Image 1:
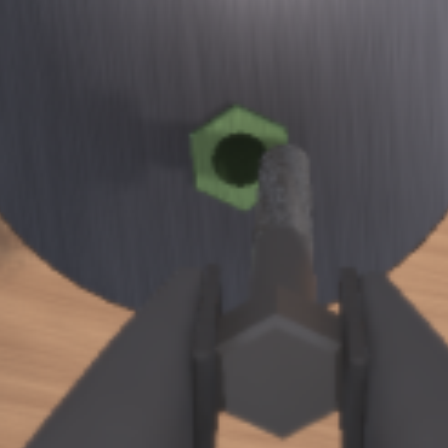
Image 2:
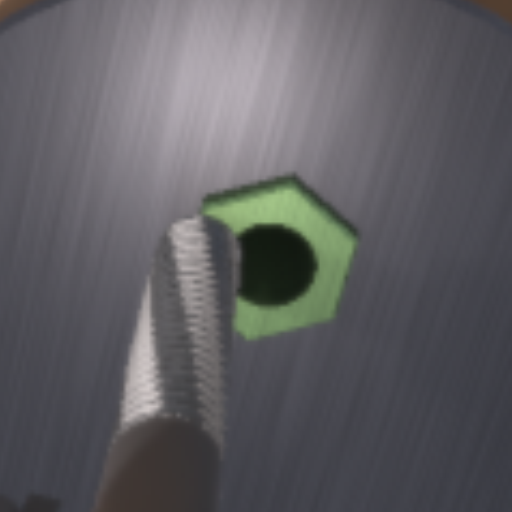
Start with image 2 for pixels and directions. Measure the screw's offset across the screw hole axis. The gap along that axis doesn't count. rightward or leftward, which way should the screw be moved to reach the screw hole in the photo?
rightward

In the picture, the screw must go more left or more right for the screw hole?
More right

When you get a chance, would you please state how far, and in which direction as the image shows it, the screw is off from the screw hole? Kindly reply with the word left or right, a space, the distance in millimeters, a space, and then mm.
left 7 mm

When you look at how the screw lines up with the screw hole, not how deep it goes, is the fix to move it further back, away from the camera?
Yes

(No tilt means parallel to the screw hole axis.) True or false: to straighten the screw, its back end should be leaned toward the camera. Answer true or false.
false

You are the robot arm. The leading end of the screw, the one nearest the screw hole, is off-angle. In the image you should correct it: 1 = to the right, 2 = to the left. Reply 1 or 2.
1
